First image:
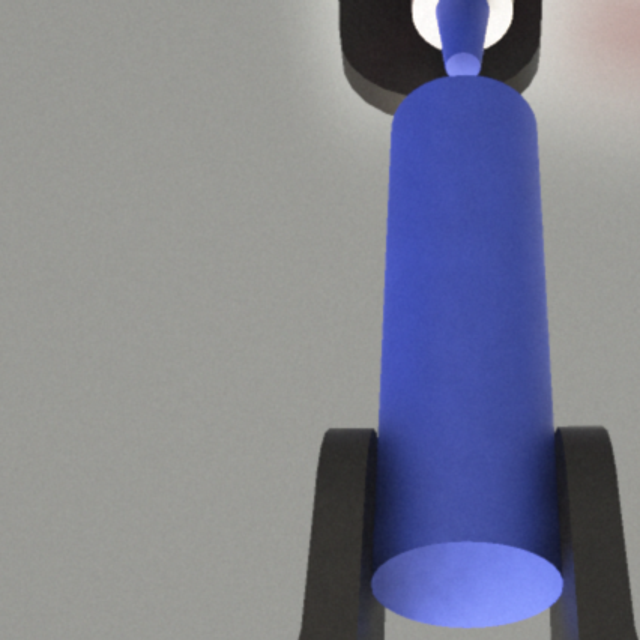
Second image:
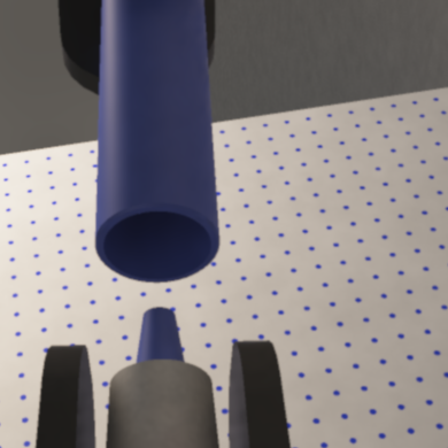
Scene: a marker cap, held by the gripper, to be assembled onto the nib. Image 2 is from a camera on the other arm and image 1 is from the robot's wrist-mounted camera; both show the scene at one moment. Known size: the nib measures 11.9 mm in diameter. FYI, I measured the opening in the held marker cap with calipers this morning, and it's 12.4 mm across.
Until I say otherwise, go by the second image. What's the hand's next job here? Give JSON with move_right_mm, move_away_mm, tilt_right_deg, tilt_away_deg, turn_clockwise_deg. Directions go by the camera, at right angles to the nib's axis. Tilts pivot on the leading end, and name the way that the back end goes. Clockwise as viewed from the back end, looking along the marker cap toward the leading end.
{"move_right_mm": 0.0, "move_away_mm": 0.0, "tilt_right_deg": 0, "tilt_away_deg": 0, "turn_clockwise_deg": 0}
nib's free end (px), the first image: [463, 66]
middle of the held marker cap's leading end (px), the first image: [464, 131]
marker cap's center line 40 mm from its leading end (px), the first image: [466, 476]
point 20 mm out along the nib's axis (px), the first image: [464, 208]
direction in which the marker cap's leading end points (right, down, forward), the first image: [0.01, -0.83, 0.56]
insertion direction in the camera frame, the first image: [0.01, -0.83, 0.55]
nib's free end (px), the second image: [159, 316]
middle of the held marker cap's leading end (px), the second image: [157, 246]
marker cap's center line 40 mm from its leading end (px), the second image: [153, 23]
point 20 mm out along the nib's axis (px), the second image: [155, 180]
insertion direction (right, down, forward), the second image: [0.01, 0.83, -0.55]
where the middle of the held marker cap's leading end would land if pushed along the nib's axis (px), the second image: [159, 315]
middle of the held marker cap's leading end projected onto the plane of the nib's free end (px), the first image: [463, 67]
